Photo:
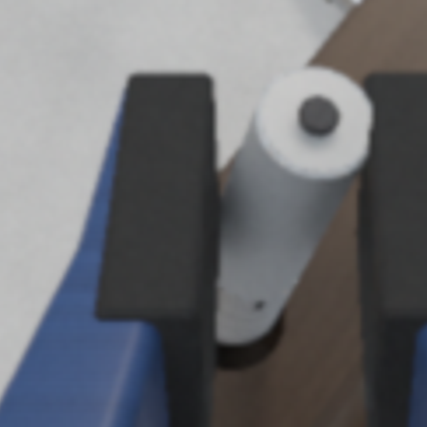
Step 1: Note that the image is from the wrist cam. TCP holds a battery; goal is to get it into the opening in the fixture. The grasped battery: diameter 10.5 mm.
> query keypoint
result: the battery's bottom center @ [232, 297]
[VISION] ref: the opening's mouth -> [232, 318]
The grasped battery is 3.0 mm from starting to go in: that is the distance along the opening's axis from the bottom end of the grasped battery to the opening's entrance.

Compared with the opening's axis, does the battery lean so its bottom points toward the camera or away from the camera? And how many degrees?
away, 2 degrees
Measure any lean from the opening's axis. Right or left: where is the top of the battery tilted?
right
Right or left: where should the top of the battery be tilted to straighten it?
left
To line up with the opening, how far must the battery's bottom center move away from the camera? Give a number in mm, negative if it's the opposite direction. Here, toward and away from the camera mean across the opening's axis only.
-1.3
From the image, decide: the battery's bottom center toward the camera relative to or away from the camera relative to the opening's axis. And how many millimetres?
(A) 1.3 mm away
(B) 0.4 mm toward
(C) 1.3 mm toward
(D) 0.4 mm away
A
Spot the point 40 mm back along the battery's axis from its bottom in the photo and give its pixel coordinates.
[307, 140]
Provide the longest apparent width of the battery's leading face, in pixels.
91 px
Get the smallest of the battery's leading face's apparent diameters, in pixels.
86 px
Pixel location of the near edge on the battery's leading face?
[236, 342]
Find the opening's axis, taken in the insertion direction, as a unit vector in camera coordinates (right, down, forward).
[0.00, 0.56, 0.83]
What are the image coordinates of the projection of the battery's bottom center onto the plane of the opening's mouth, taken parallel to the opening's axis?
[233, 306]
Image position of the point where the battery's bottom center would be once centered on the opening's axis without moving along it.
[232, 309]
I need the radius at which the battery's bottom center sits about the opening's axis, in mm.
1.4 mm
